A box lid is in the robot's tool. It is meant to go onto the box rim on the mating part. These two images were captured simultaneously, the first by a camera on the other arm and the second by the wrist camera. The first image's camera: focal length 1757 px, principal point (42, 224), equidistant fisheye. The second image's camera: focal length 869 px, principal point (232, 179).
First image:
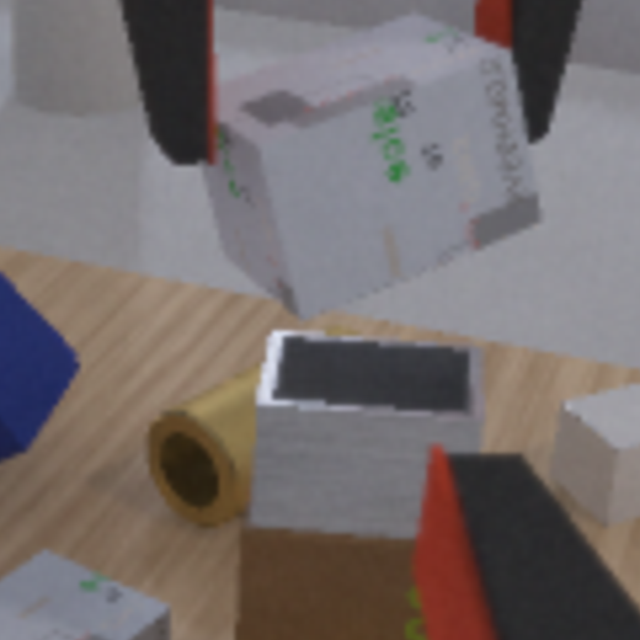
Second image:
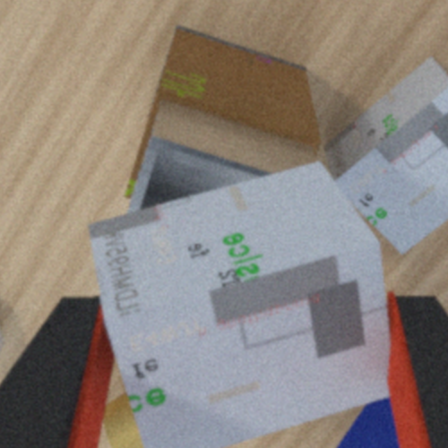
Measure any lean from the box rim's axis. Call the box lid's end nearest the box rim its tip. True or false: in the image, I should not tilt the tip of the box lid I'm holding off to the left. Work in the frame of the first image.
False
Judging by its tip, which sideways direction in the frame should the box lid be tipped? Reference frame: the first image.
Left
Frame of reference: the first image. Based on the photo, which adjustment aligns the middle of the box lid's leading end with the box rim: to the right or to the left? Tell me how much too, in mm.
0 mm
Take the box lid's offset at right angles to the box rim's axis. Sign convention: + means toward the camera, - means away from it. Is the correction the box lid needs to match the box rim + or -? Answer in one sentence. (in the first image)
The correction is -.
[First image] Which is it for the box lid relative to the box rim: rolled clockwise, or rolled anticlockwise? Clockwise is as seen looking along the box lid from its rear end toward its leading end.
anticlockwise
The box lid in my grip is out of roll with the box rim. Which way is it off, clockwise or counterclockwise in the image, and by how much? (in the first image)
Counterclockwise, by 29°.
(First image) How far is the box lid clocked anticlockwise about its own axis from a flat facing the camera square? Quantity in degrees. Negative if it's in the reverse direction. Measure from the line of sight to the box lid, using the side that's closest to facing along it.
22
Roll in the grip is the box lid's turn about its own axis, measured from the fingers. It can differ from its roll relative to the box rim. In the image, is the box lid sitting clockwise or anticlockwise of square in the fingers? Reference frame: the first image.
anticlockwise
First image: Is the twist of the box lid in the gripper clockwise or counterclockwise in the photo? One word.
counterclockwise
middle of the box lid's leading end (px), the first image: (380, 241)
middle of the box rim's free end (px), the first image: (374, 373)
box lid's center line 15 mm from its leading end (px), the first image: (361, 156)
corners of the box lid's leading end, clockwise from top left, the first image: (224, 258), (448, 170), (542, 223), (301, 323)
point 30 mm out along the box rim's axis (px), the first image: (385, 210)
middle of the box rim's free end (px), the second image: (218, 214)
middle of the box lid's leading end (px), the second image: (220, 262)
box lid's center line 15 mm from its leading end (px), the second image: (240, 309)
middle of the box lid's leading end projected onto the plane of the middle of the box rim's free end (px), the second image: (224, 203)
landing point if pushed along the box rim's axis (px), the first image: (370, 382)
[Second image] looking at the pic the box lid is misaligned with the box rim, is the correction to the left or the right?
to the left
